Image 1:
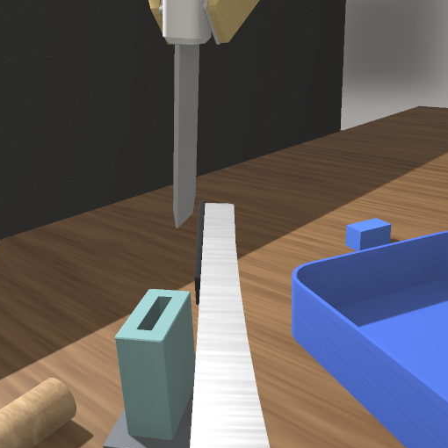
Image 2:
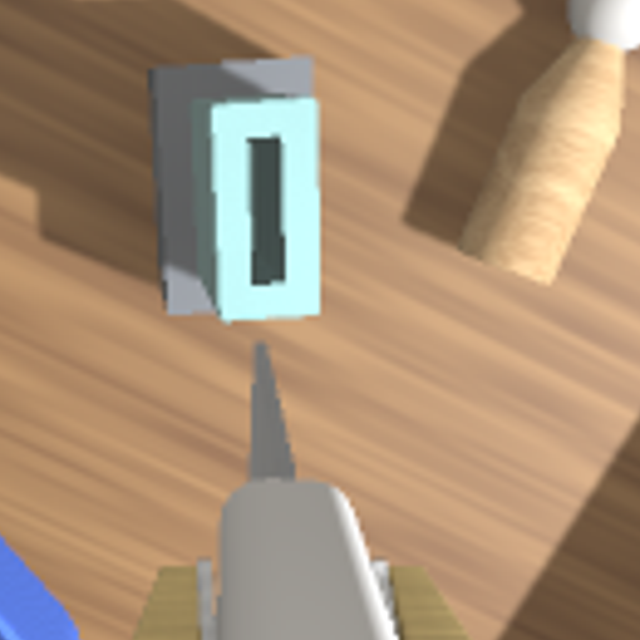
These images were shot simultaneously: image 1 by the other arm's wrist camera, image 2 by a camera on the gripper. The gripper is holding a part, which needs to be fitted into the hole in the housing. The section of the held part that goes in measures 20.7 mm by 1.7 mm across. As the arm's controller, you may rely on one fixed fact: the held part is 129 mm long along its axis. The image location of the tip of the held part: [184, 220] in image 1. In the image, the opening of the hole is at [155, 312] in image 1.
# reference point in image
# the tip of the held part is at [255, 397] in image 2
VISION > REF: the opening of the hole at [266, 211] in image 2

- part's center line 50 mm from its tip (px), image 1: [186, 88]
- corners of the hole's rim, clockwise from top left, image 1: [158, 296], [172, 297], [151, 330], [136, 329]
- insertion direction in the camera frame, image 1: [0.04, 0.93, 0.37]
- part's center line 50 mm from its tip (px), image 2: [273, 517]
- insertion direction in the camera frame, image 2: [0.00, -0.26, 0.97]
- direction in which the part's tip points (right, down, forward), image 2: [0.09, -0.26, 0.96]
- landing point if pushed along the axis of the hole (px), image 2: [234, 355]
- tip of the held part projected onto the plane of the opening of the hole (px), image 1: [189, 283]
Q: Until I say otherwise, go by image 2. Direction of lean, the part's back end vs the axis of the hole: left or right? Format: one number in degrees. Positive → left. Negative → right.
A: 5
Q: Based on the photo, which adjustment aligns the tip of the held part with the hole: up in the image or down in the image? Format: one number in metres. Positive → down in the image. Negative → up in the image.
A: -0.025
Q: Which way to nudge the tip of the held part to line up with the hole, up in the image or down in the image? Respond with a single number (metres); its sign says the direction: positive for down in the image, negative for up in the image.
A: -0.025
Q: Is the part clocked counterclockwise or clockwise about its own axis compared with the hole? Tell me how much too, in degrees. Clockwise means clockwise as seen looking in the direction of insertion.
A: clockwise, 4°
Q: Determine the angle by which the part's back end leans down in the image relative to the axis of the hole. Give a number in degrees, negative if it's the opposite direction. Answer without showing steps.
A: 0
